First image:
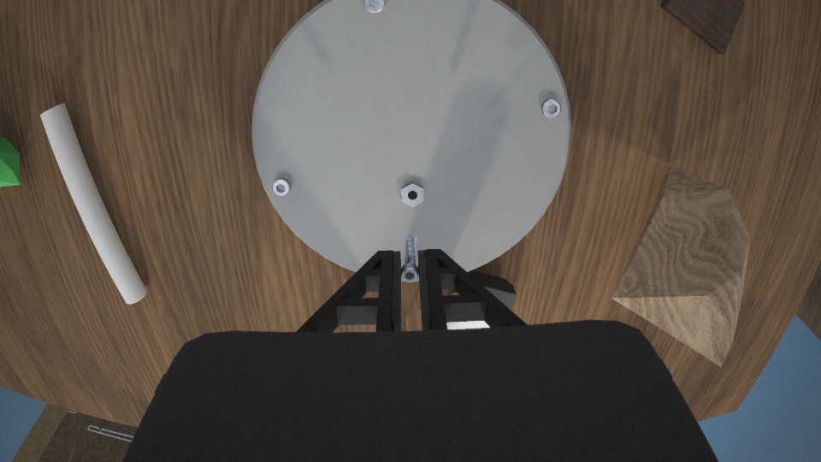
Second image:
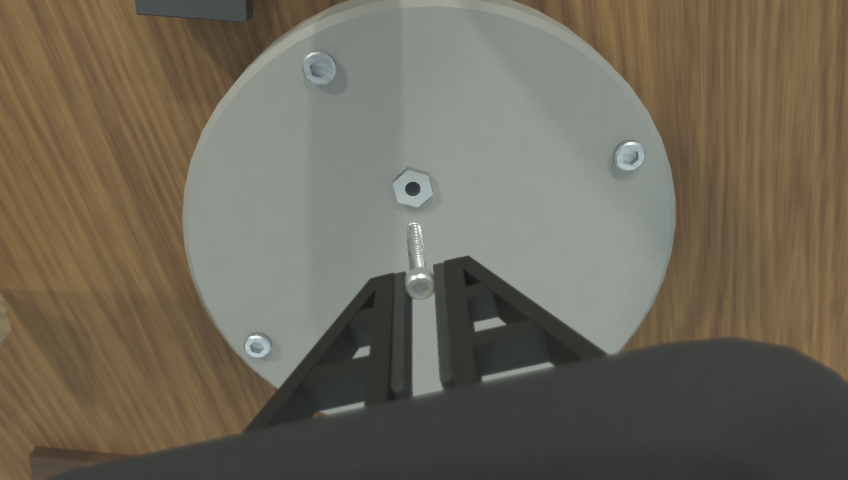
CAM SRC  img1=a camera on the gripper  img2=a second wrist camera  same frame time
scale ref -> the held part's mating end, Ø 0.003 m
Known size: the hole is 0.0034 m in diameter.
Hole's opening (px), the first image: [412, 195]
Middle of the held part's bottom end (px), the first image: [411, 238]
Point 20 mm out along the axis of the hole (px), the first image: [414, 220]
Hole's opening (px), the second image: [412, 188]
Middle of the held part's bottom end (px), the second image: [414, 229]
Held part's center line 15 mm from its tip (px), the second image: [418, 271]
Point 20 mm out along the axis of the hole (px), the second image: [413, 231]
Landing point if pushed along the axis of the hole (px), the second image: [413, 174]
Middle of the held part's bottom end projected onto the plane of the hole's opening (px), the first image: [410, 203]

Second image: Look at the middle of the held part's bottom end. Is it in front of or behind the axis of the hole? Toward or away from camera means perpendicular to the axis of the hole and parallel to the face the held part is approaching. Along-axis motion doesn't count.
In front

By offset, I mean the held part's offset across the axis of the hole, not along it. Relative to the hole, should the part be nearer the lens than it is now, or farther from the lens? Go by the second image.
Farther

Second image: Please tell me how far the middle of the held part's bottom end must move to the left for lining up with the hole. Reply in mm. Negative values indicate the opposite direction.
0

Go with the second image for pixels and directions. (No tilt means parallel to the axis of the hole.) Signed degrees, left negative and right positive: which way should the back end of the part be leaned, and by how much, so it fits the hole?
-3°

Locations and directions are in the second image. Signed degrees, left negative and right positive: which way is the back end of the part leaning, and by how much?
+3°

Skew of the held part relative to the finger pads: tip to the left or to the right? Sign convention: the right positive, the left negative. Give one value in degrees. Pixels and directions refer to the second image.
-3
